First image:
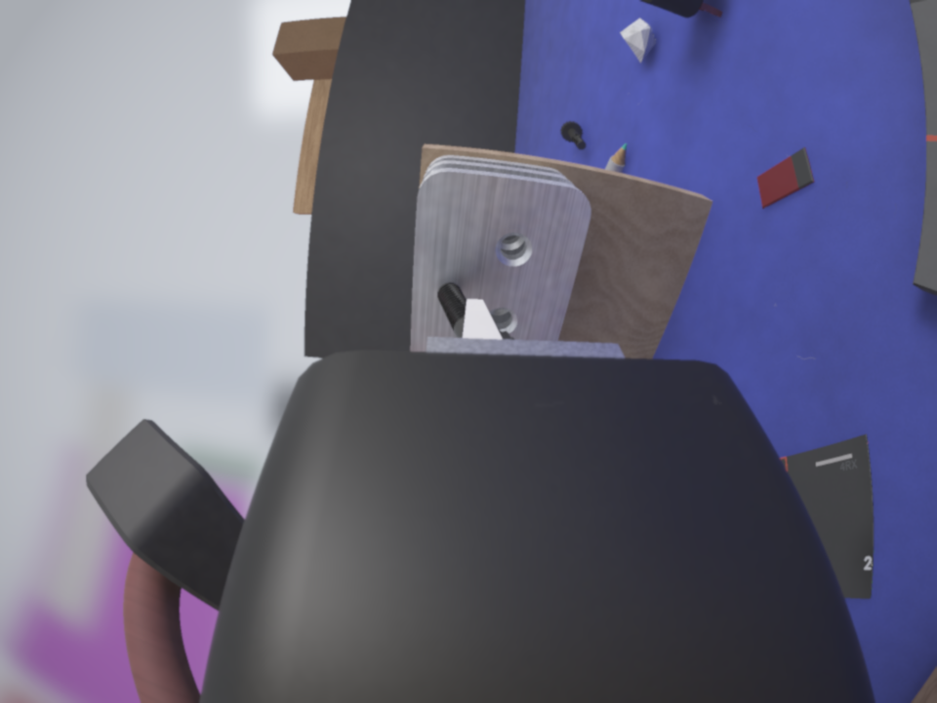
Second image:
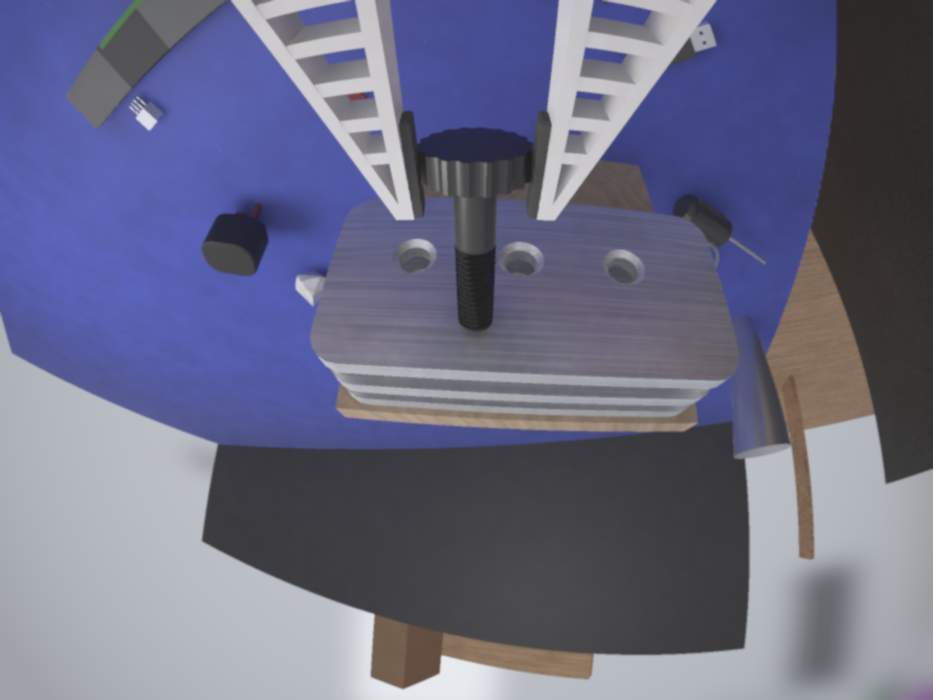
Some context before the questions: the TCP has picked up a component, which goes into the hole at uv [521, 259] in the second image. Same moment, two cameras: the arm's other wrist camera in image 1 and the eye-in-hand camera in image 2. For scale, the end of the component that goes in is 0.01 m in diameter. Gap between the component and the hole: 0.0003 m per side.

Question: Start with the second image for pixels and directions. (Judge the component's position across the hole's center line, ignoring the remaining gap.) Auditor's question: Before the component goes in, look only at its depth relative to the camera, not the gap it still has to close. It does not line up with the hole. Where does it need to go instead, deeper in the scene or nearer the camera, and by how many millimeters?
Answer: Deeper in the scene, 24.0 mm
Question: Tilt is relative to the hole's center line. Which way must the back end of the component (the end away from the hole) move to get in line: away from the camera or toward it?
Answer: Toward it
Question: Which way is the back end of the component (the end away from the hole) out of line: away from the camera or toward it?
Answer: Away from the camera
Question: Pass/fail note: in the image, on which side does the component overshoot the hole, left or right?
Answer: Left
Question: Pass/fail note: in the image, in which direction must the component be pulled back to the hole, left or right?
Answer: Right
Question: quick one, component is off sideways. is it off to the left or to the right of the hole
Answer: to the left
